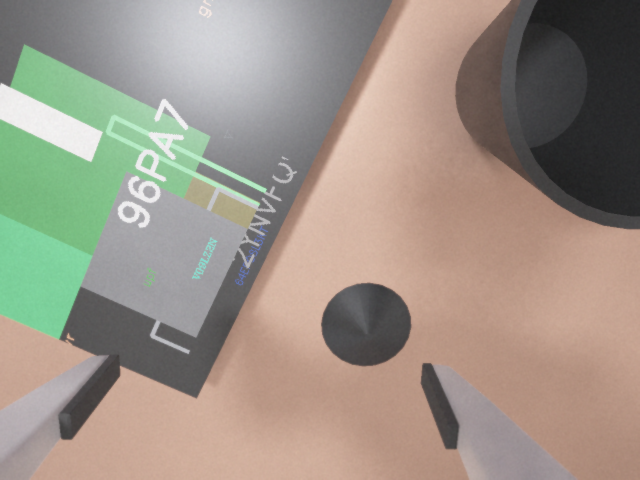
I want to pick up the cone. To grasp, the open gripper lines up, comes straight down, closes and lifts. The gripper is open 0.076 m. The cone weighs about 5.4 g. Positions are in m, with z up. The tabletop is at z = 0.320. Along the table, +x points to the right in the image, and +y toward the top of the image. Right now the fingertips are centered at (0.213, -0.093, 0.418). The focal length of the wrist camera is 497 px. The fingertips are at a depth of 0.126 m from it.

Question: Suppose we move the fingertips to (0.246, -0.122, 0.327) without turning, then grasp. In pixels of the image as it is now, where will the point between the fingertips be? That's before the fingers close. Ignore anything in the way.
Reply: (366, 324)

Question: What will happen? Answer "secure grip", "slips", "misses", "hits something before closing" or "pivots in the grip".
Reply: slips

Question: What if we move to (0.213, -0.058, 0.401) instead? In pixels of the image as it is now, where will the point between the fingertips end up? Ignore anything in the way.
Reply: (274, 216)

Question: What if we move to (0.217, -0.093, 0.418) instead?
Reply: (288, 368)

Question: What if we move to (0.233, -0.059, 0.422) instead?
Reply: (353, 238)

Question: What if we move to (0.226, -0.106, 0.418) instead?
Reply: (323, 411)

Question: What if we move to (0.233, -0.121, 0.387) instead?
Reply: (342, 396)

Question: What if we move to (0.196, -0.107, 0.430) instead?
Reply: (195, 444)

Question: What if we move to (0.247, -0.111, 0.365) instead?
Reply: (379, 338)

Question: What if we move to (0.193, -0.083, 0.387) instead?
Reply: (213, 287)
